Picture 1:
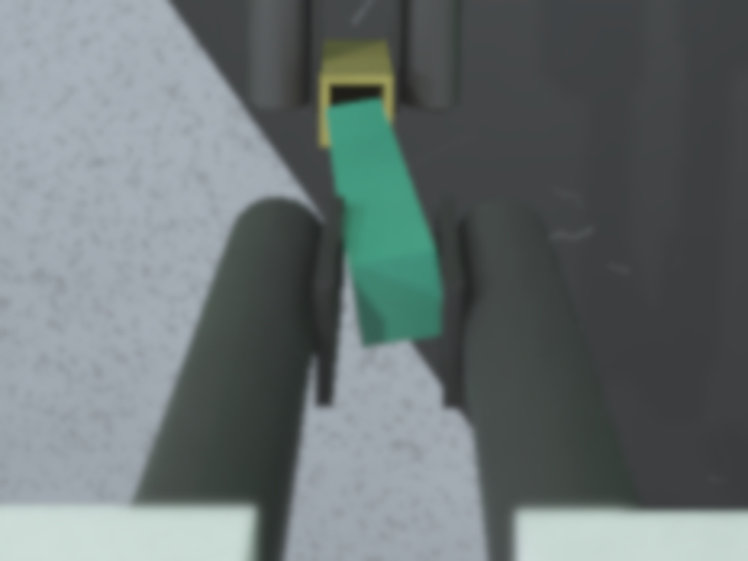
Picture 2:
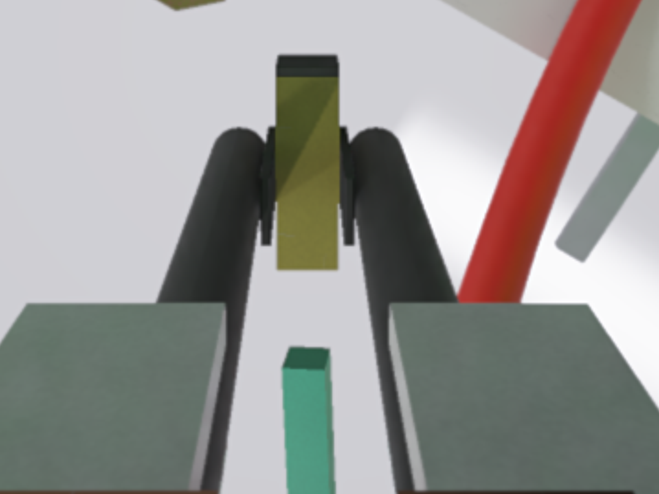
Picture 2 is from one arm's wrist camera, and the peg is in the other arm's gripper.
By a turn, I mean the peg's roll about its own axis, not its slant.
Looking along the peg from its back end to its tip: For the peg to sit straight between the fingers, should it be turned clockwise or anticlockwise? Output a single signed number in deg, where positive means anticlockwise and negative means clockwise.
-9

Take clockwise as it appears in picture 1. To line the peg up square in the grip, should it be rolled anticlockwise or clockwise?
clockwise

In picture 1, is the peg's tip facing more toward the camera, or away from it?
away

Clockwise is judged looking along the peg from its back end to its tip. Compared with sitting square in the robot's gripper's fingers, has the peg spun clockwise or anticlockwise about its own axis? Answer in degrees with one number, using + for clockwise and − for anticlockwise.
-9
